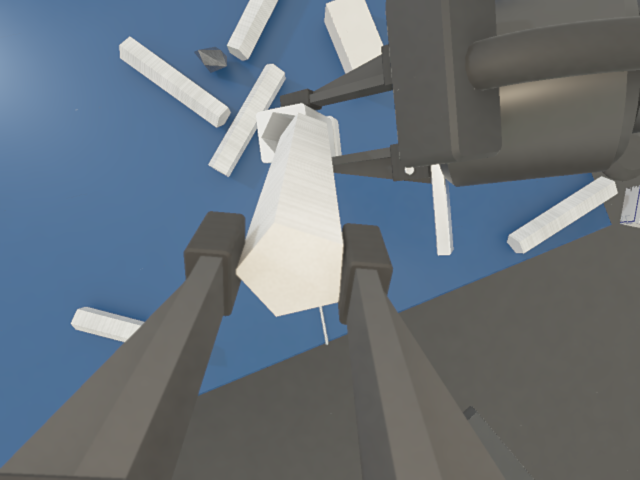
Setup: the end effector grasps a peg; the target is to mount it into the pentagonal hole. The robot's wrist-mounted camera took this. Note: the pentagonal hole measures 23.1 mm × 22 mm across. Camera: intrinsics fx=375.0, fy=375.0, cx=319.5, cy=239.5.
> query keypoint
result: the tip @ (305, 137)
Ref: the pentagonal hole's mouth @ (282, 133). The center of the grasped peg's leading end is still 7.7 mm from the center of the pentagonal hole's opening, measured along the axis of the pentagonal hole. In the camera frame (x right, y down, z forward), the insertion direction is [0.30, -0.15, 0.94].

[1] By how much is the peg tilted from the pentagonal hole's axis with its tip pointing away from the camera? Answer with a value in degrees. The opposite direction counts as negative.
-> 23
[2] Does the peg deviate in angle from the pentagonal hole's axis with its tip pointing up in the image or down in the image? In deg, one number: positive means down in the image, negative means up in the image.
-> -13
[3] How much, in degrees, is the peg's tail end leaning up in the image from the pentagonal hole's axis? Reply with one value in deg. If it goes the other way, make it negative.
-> -13
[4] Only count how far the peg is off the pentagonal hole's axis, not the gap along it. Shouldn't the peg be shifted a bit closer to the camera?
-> No
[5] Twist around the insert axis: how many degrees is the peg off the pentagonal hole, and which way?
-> 12°, clockwise
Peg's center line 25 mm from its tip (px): (304, 151)
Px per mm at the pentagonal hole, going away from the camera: 1.8
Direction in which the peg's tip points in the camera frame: [-0.01, -0.48, 0.88]
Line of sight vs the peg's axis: 13 degrees
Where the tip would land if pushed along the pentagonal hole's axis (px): (310, 139)
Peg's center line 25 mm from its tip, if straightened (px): (285, 131)
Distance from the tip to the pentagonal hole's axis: 0.0154 m
